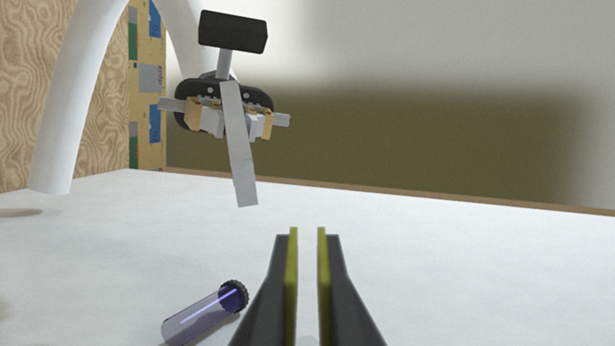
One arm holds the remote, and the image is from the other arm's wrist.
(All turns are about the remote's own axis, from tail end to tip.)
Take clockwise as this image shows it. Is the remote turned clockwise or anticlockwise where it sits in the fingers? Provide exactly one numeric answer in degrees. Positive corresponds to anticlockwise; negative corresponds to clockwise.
19
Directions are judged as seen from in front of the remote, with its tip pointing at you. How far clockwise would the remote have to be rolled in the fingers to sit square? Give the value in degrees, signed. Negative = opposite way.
19
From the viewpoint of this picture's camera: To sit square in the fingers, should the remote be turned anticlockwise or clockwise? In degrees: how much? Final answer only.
Clockwise, 19°
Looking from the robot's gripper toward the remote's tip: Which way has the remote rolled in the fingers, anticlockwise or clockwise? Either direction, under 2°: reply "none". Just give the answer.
Clockwise
